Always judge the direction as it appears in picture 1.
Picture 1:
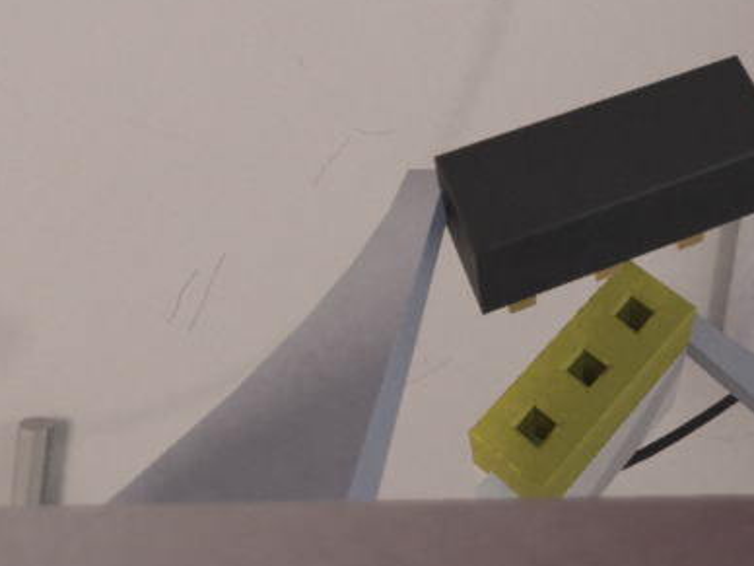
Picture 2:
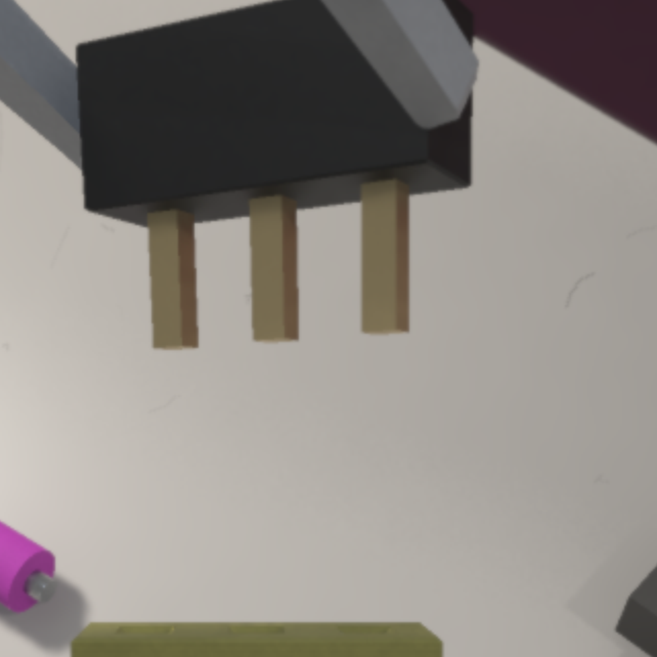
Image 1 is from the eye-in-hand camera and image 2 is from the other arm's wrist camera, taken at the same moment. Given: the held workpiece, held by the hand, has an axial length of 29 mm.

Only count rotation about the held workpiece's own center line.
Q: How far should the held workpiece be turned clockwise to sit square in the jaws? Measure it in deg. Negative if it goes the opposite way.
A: +23
